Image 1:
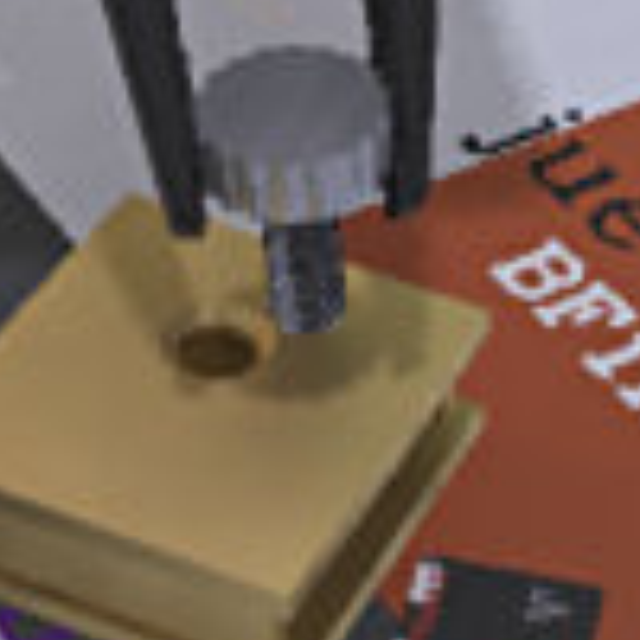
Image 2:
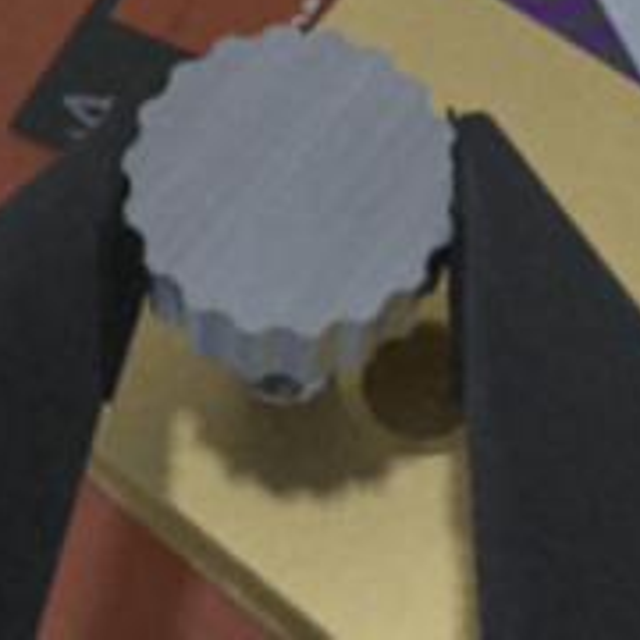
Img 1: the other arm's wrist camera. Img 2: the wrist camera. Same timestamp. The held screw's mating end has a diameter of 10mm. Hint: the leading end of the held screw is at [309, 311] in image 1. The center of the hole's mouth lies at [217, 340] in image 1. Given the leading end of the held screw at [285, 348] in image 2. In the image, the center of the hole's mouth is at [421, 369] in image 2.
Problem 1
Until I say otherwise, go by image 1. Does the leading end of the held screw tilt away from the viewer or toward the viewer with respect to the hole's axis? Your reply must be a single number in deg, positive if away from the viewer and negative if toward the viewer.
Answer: 1
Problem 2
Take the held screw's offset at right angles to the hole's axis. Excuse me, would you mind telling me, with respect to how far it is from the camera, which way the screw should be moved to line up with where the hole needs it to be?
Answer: Nearer the camera
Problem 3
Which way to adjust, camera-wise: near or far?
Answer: Near.
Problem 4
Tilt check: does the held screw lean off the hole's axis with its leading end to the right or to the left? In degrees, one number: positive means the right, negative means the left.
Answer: 4
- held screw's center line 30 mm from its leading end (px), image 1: [291, 128]
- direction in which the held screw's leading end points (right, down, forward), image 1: [0.03, 0.71, 0.70]
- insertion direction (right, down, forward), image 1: [-0.03, 0.73, 0.68]
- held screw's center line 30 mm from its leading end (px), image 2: [292, 193]
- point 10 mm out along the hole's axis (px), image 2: [423, 328]
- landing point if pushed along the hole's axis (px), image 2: [287, 363]
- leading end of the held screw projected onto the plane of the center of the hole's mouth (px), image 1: [309, 333]
